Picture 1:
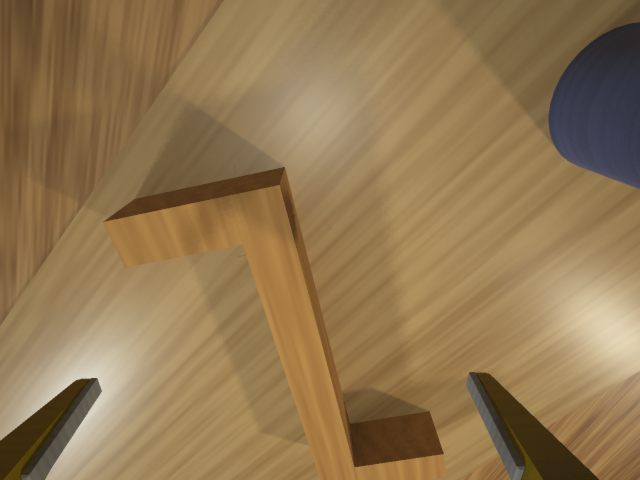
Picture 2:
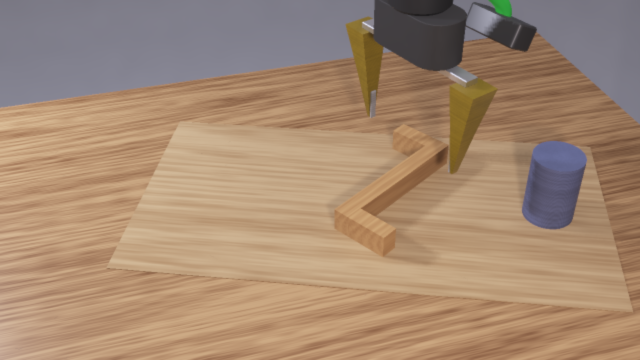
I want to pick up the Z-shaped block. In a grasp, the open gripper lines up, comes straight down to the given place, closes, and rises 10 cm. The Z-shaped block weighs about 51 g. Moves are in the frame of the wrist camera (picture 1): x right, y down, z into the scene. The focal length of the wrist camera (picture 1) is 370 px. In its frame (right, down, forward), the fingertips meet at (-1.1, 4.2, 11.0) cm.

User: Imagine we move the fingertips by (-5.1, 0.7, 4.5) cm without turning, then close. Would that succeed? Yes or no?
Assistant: No

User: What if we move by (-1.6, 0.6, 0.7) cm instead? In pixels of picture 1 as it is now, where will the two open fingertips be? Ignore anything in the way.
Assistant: (63, 396) and (409, 390)

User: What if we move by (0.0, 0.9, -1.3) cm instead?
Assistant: (70, 436) and (486, 429)

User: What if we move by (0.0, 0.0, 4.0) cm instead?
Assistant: (159, 345) and (427, 341)

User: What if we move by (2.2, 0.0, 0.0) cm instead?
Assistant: (176, 383) and (541, 378)

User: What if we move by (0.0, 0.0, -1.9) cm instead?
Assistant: (55, 413) and (497, 406)

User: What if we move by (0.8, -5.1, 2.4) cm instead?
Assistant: (160, 216) and (461, 213)

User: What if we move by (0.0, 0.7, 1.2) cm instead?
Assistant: (121, 391) and (452, 386)

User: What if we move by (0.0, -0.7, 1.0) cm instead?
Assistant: (119, 350) and (454, 345)
